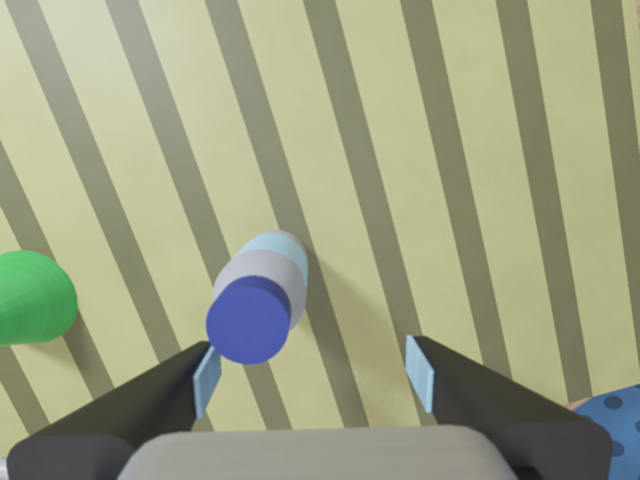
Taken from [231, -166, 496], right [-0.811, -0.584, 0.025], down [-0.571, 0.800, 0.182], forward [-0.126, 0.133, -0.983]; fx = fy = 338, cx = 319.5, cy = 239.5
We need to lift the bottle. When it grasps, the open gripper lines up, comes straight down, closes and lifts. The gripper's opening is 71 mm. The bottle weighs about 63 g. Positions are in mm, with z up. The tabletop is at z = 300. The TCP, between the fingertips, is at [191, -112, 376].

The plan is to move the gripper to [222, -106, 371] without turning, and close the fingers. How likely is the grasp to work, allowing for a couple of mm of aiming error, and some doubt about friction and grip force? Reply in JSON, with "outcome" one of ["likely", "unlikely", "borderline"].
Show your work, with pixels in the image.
Open fingertips: [150, 319] and [333, 315]
Their height above the table: 71 mm
Way in: clear.
The fingers overlap it by 18 mm from their tips.
Width at the pads: 30 mm
Once gripped, the pads press on it about 15° from head-on.
Weight: about 63 g
Center of mass: [266, 282], 4 mm horizontally from the middle of where it's gripped
The pads can hold that.
Answer: {"outcome": "likely"}
